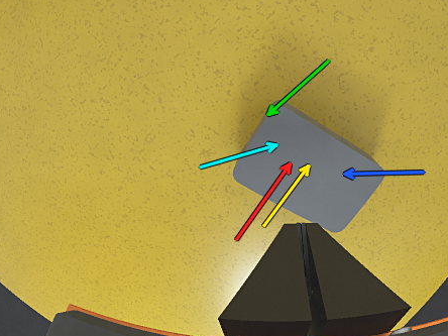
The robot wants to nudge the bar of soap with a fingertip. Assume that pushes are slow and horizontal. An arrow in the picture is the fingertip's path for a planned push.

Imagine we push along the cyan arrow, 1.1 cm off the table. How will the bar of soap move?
It slides, and turns clockwise by about 15° (seen from above).
